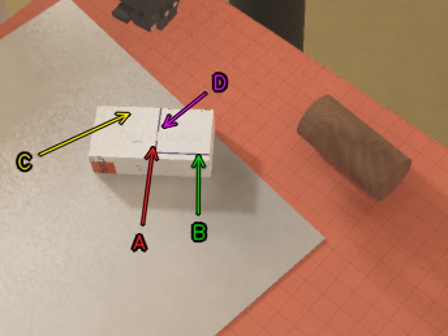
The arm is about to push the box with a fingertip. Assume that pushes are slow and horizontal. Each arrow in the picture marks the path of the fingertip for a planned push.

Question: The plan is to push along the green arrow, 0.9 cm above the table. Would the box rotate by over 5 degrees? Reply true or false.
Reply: true

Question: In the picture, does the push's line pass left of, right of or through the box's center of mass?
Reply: Right of it

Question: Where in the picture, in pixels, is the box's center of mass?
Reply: (153, 141)

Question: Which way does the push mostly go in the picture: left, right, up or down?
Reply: up

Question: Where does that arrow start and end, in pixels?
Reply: From (198, 213) to (198, 156)
